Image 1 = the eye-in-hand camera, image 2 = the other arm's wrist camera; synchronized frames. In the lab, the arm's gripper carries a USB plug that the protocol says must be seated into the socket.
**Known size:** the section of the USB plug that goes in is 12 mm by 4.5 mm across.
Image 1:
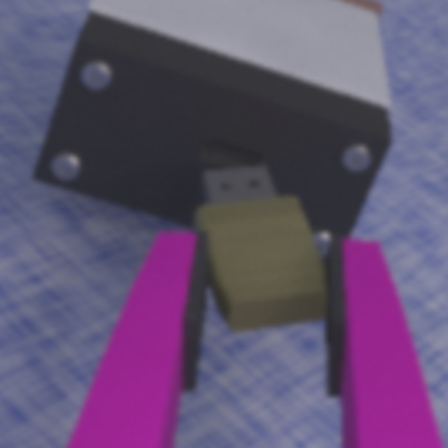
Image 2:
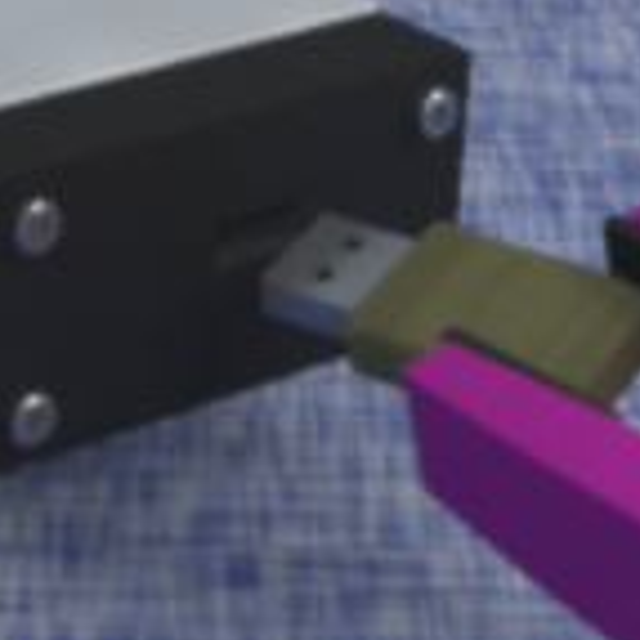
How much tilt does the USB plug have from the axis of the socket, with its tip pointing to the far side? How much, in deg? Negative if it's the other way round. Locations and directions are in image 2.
-12

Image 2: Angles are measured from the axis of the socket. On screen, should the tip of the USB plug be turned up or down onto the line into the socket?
up

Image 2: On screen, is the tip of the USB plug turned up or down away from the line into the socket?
down

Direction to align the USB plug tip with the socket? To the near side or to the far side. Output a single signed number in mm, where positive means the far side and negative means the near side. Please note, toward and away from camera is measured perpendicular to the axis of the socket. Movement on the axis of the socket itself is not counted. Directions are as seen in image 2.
-1.8

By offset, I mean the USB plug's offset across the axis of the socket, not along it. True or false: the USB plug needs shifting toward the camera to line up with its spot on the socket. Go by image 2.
True

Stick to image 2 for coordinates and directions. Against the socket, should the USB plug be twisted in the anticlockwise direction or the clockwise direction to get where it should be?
clockwise

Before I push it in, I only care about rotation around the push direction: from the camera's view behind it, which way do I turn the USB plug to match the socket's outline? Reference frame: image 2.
Clockwise
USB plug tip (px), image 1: [233, 177]
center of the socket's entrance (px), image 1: [234, 158]
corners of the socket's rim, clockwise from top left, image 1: [206, 137], [269, 157], [261, 179], [198, 160]
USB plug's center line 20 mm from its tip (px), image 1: [255, 243]
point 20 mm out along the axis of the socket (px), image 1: [227, 215]
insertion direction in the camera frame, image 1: [-0.04, -0.36, 0.93]
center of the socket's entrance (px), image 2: [265, 233]
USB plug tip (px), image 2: [293, 261]
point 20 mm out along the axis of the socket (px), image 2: [400, 304]
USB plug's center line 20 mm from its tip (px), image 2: [463, 317]
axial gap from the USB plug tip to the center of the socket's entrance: 3.5 mm
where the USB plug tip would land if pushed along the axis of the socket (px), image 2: [270, 249]
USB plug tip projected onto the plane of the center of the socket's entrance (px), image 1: [234, 168]
